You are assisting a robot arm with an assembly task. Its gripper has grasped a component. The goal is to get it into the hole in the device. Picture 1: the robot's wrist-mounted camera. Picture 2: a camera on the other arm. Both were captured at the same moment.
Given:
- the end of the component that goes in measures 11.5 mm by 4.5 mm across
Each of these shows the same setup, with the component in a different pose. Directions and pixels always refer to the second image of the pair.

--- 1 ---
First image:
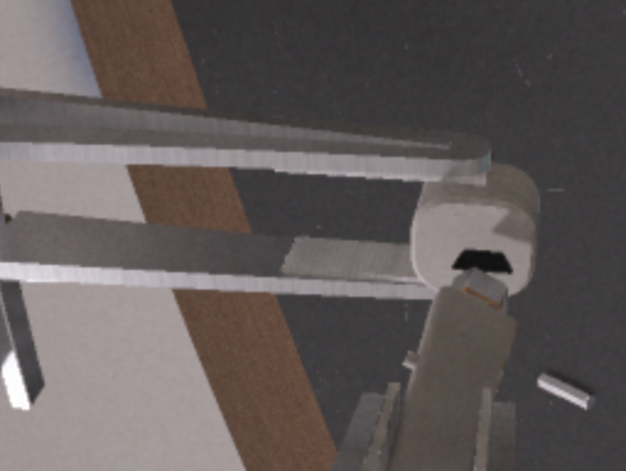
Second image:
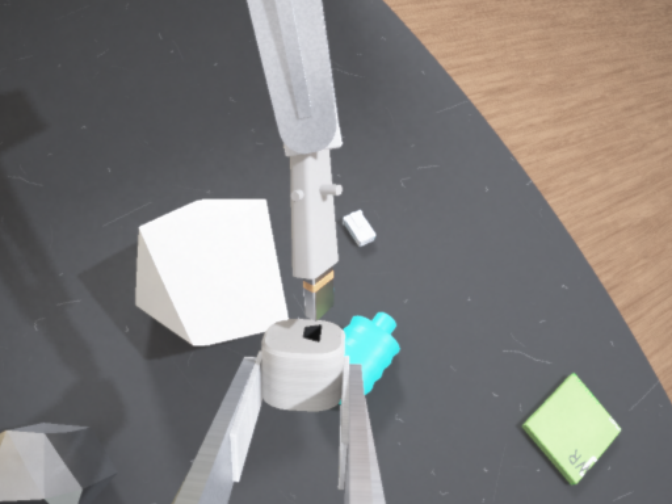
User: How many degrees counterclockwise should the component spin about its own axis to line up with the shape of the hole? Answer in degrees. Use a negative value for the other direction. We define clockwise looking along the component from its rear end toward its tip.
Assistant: 24
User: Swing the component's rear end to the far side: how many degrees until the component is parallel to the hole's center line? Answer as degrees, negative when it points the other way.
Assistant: 3
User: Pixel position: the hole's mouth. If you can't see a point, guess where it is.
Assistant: (312, 332)
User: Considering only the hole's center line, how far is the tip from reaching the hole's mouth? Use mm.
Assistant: 6 mm

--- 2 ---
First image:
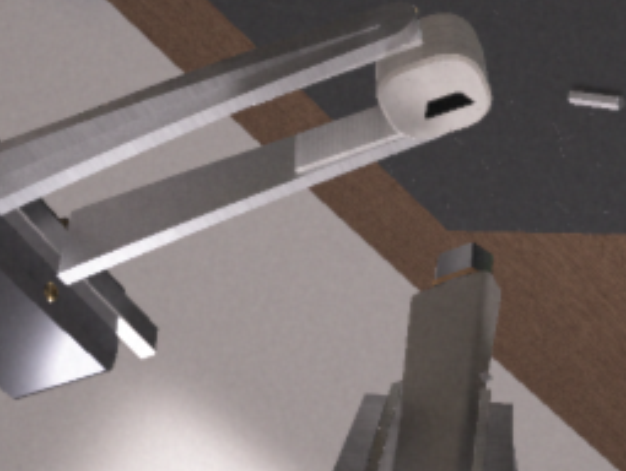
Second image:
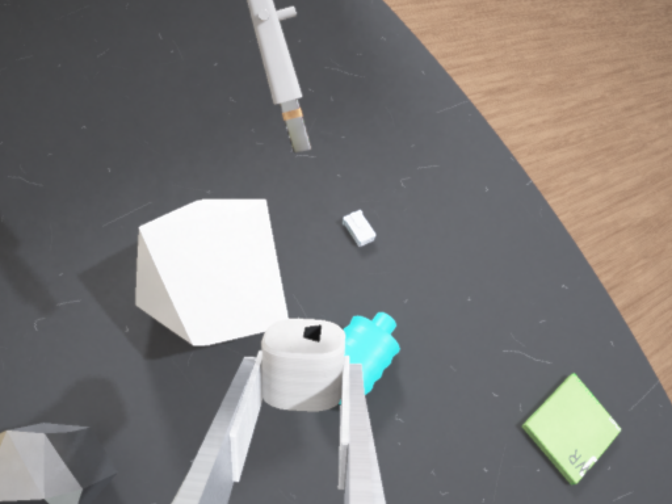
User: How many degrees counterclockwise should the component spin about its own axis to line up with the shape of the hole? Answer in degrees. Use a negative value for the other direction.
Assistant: -6
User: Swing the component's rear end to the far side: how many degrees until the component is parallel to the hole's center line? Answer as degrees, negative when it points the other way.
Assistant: 3
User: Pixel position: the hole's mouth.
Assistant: (312, 332)
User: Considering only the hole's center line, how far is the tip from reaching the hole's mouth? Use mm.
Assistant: 49 mm

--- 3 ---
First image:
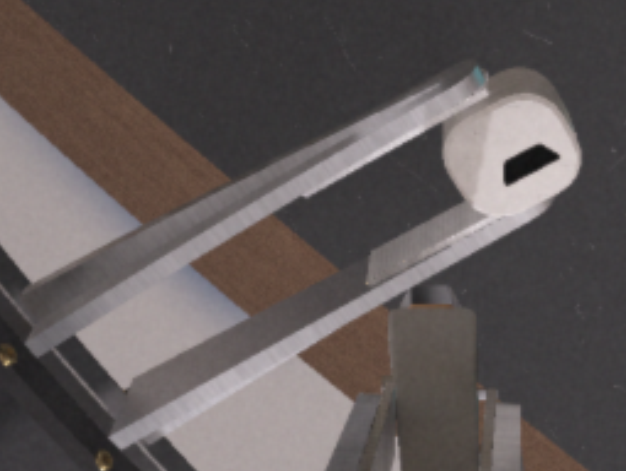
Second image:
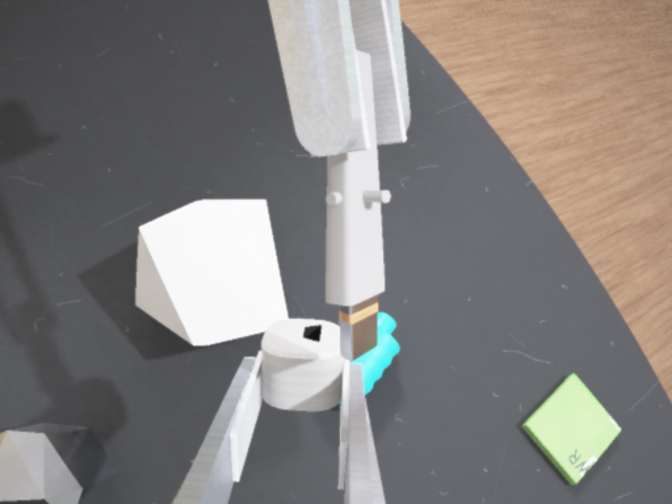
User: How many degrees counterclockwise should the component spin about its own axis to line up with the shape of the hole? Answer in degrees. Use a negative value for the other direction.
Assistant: 32
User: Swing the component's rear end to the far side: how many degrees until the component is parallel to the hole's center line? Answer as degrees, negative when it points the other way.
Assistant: -5
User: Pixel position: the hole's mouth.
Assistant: (312, 332)
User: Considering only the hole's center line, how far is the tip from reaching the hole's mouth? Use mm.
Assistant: 8 mm

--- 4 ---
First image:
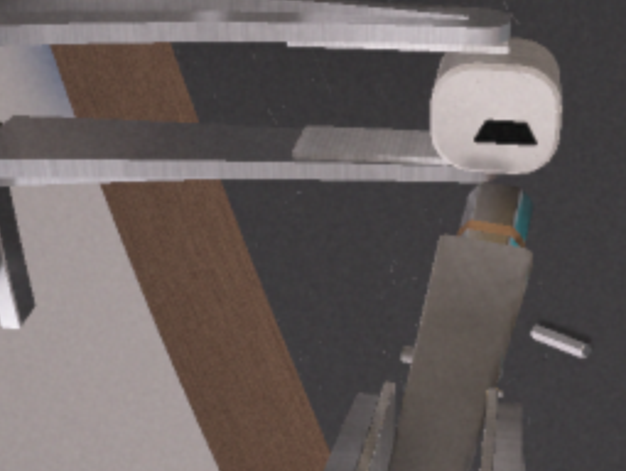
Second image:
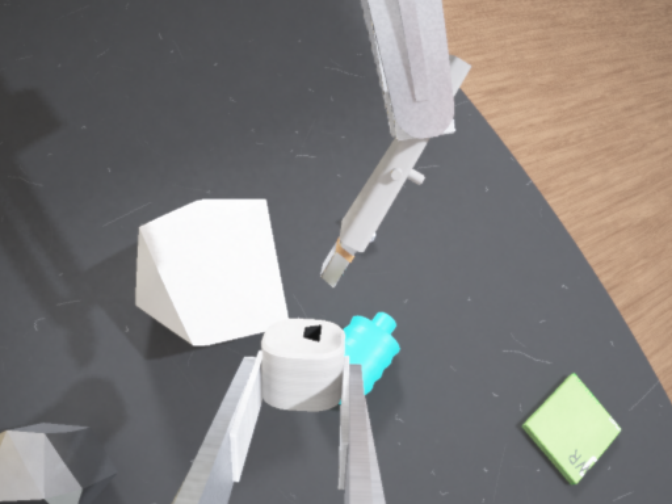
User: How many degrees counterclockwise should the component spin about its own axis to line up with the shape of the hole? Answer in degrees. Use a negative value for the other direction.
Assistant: 0
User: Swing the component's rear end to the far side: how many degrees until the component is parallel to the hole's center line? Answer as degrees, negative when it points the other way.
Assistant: 11
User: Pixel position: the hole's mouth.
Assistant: (312, 332)
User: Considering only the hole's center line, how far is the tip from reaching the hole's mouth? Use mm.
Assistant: 17 mm

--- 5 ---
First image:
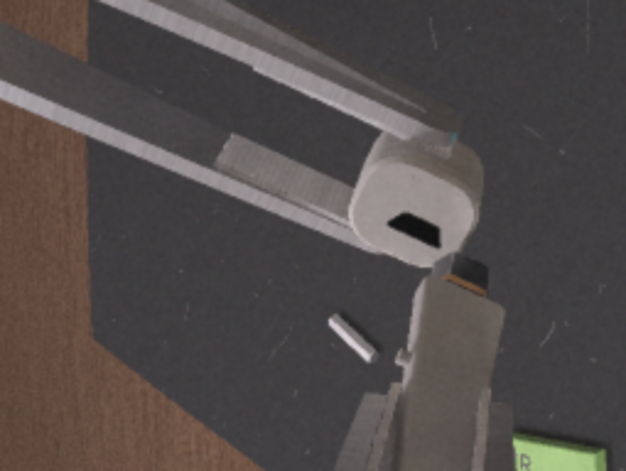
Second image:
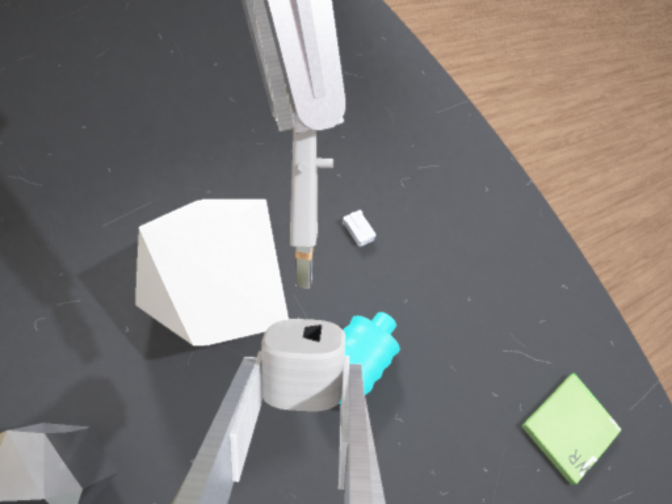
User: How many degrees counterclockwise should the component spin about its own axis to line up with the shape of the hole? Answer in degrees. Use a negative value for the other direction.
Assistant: -1
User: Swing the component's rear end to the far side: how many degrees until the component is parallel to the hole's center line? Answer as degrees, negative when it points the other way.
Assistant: 1
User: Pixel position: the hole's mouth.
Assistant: (312, 332)
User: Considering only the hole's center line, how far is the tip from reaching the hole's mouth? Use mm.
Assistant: 11 mm
